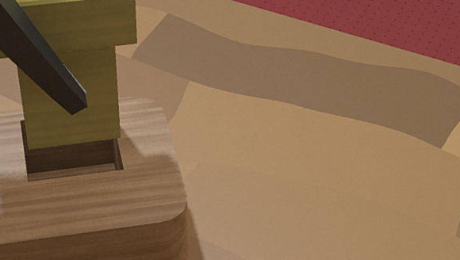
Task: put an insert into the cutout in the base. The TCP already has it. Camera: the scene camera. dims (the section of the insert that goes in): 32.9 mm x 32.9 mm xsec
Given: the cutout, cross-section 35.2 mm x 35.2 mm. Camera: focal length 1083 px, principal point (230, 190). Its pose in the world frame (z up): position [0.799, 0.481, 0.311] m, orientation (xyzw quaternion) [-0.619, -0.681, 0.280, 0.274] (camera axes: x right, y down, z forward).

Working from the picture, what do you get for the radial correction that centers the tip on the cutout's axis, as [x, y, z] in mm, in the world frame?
[-0.6, -0.9, 0.0]

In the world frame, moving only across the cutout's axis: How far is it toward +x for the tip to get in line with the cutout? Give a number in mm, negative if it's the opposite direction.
-0.6

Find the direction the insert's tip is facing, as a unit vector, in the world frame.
[0.00, 0.00, -1.00]

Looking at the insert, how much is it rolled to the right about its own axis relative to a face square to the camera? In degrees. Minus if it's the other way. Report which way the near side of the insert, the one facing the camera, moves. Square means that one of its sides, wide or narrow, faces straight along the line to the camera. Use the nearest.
+3

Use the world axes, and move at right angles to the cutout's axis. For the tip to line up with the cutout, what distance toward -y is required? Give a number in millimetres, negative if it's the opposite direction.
+0.9

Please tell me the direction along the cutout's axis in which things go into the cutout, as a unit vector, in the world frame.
[0.00, 0.00, -1.00]
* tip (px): (70, 116)
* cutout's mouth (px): (70, 144)
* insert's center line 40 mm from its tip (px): (60, 27)
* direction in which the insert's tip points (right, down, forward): [-0.02, 0.72, 0.69]
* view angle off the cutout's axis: 49°
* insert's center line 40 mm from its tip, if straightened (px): (61, 27)
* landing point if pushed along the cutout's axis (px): (72, 145)
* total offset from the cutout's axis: 1.1 mm
